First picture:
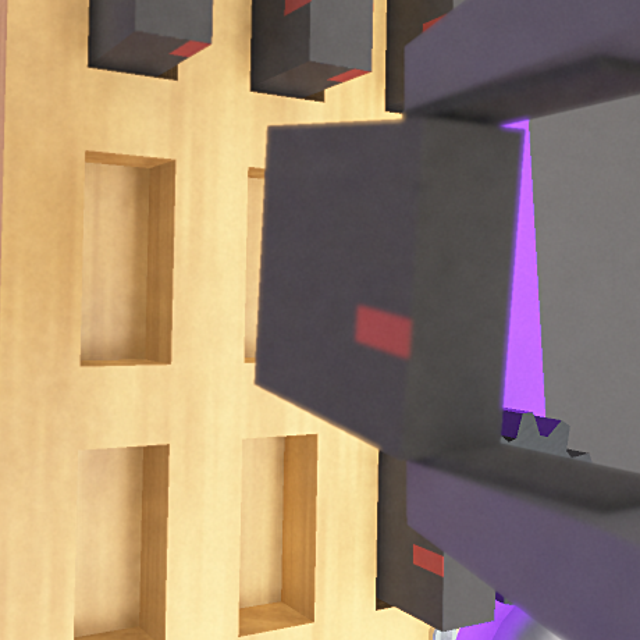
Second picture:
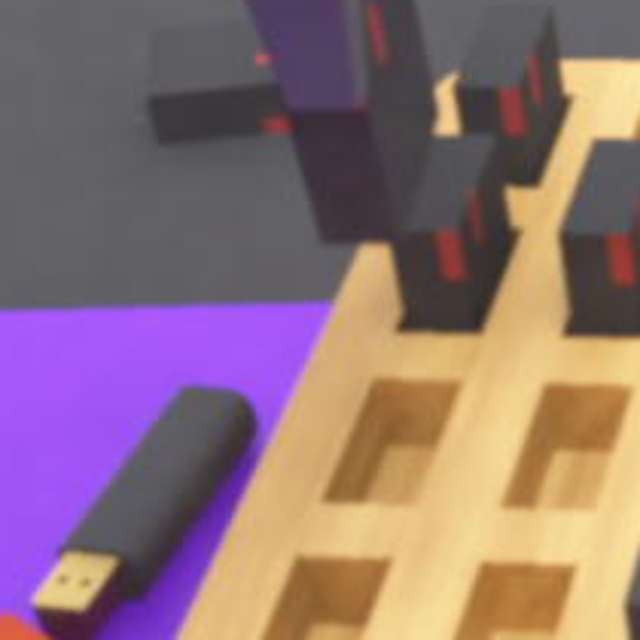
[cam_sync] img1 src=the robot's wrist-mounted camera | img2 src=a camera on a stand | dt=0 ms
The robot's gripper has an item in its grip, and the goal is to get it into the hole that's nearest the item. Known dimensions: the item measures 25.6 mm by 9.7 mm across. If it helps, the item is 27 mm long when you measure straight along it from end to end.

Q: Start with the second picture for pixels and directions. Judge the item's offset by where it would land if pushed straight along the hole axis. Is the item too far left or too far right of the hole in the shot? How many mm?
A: Right, 5 mm

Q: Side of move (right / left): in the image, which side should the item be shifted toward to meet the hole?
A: Left

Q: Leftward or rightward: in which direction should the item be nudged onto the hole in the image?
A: Leftward

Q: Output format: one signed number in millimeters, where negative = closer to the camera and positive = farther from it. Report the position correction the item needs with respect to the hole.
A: 2

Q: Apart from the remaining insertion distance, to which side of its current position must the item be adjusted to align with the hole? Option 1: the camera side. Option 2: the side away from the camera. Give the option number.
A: 2

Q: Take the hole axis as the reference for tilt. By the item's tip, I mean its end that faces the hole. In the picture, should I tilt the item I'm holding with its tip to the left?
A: Yes

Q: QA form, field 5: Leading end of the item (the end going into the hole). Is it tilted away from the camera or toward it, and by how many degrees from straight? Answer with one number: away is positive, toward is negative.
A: 7°

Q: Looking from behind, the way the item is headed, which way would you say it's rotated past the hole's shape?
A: Counterclockwise.
